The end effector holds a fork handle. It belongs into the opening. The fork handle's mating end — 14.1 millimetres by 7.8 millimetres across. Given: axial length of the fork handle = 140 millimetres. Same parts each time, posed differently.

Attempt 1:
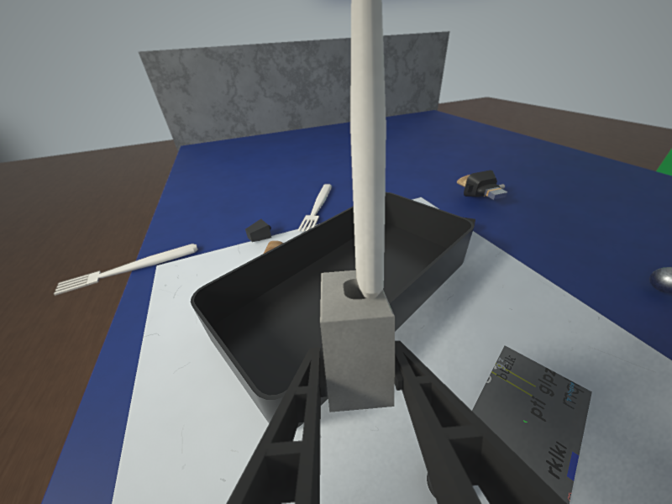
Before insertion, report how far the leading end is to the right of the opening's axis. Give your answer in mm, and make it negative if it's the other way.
4.2
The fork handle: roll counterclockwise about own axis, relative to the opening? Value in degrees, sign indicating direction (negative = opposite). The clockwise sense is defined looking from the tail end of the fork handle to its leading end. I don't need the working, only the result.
2

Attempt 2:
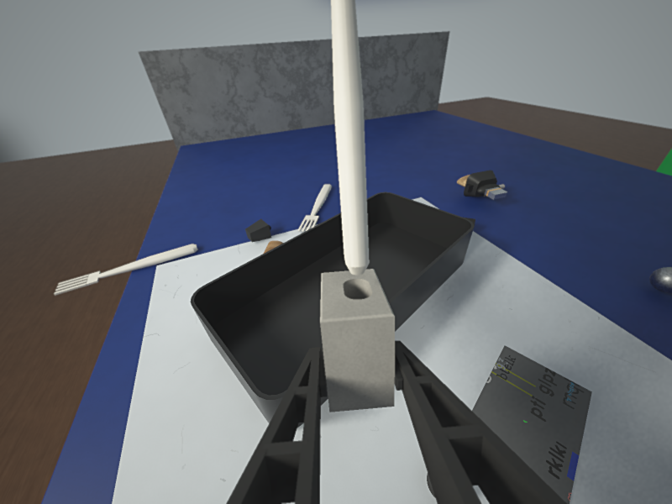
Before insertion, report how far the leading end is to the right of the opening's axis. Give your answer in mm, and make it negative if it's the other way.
0.2
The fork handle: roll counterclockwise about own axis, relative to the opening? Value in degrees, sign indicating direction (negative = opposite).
0

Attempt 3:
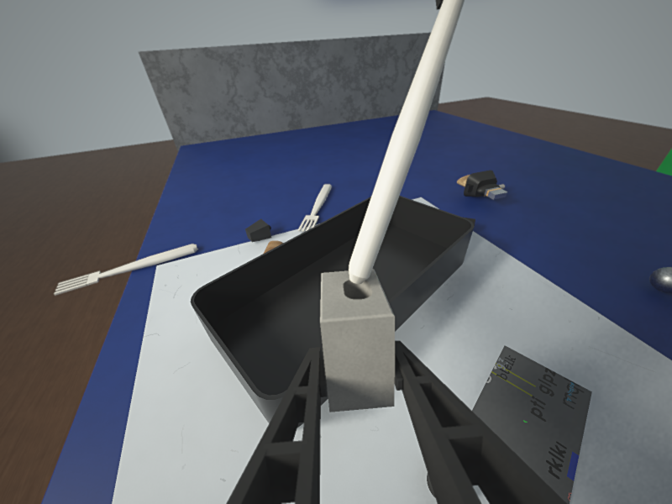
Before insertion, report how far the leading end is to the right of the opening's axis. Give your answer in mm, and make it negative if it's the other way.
-0.3
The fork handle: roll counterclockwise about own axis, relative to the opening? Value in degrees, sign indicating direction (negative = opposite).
-7
